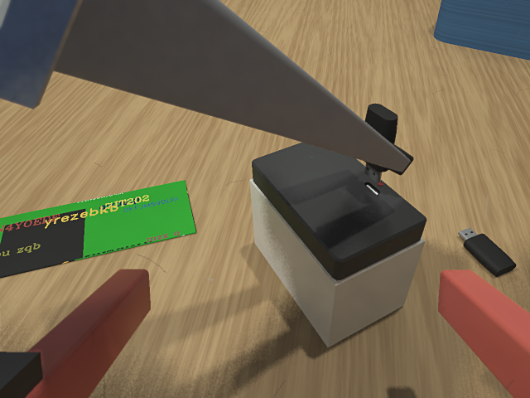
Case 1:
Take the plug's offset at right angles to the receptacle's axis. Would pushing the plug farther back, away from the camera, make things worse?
No

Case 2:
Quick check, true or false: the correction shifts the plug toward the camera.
False

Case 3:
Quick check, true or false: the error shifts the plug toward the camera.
True

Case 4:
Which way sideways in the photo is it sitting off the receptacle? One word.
left
